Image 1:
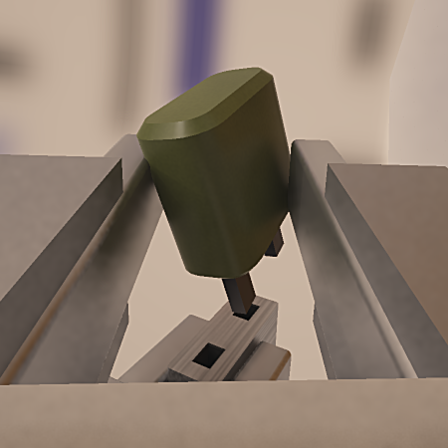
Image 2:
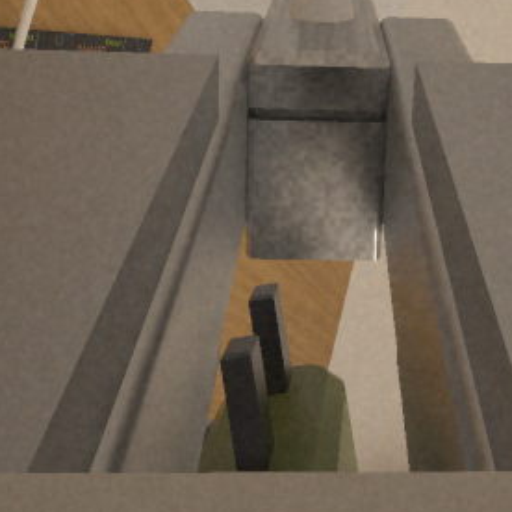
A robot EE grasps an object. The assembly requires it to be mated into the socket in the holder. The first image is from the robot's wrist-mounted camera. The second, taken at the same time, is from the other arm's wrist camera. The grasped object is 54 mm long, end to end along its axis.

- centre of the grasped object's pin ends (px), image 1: [260, 276]
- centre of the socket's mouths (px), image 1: [229, 331]
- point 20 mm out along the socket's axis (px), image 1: [231, 271]
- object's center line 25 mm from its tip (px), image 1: [239, 200]
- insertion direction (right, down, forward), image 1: [-0.05, 0.96, 0.28]
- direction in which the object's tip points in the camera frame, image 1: [0.21, 0.89, 0.39]
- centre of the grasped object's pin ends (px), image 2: [252, 314]
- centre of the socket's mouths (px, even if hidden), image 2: [316, 187]
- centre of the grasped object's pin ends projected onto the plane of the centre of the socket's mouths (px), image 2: [253, 181]
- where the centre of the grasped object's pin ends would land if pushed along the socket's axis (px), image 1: [257, 337]
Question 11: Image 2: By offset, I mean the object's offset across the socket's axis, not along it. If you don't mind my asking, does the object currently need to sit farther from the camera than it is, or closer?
closer
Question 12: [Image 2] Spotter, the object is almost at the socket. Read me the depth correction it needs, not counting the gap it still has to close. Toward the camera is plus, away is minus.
+2 mm
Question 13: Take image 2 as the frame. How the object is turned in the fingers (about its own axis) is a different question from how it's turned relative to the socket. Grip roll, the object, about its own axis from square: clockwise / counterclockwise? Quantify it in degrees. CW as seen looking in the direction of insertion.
clockwise, 26°
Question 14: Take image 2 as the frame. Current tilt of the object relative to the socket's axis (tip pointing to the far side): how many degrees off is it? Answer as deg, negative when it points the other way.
14
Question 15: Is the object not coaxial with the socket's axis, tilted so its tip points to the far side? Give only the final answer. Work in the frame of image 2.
yes
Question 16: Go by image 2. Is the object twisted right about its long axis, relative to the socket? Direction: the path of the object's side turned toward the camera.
no
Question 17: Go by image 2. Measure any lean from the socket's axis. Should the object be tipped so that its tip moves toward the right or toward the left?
Its tip should move toward the right.
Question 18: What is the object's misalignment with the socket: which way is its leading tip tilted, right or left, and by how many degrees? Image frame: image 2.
Left, 10 degrees
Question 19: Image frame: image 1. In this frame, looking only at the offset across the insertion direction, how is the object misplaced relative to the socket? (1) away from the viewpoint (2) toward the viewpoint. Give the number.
2
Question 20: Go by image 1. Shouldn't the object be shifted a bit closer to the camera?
No
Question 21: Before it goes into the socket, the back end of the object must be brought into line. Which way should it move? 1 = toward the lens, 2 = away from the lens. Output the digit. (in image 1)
2
